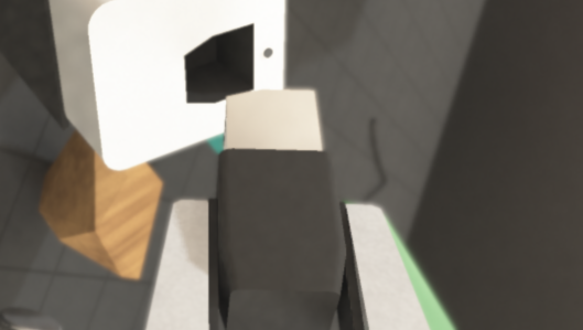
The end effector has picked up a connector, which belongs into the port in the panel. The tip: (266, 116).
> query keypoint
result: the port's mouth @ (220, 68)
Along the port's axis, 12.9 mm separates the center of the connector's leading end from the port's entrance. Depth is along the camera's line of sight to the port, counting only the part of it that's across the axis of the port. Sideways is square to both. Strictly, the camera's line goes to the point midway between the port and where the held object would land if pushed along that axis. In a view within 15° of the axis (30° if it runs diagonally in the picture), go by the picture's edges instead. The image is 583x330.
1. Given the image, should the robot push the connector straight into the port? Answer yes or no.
No. Tilt the connector's back end 33° up in the image and 11° farther from the camera, pivoting on its tip. Move the connector 1.5 mm up in the image and 3.0 mm closer to the camera. Then slide it straight in.
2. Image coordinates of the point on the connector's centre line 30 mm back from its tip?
(278, 276)
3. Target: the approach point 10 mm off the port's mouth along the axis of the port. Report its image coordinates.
(252, 93)
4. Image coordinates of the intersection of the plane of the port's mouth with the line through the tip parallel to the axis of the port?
(224, 82)
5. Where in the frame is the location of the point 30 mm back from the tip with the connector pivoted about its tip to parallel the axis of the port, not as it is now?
(393, 217)
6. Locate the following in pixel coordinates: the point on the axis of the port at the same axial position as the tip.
(262, 101)
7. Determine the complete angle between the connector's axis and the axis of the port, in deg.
34°
